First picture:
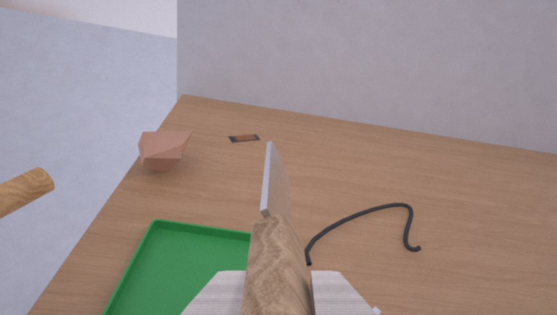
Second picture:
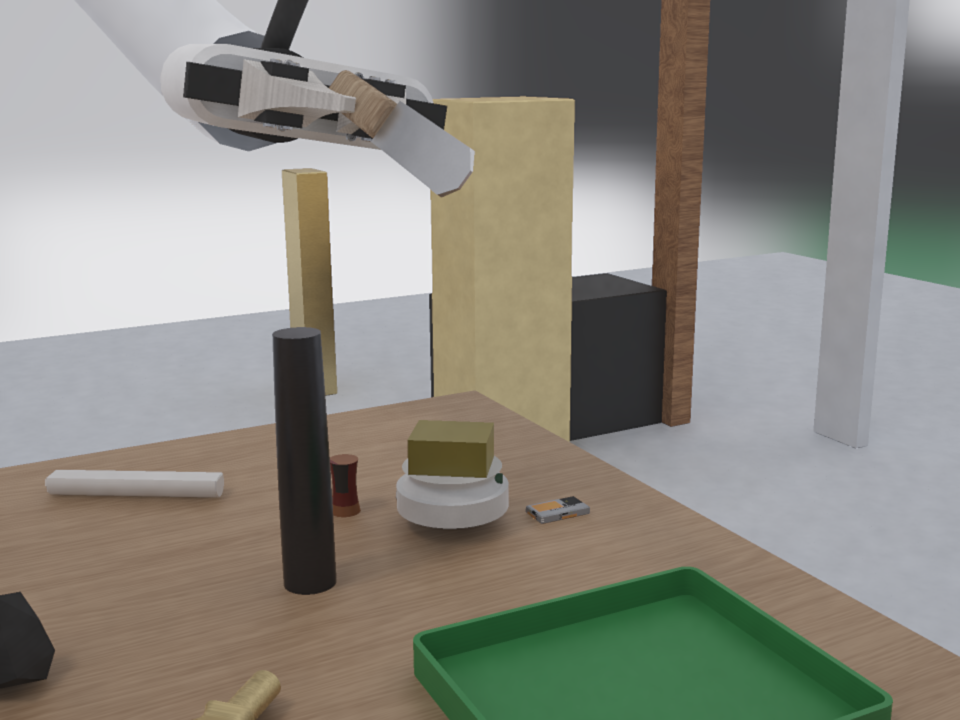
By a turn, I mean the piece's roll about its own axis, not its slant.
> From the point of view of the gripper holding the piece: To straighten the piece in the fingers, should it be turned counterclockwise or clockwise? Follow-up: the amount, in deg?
Clockwise, 25°

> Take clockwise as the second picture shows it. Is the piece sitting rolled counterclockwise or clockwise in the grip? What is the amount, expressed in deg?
Clockwise, 25°

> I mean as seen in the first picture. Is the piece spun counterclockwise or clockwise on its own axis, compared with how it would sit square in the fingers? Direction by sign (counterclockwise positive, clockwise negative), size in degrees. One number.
25
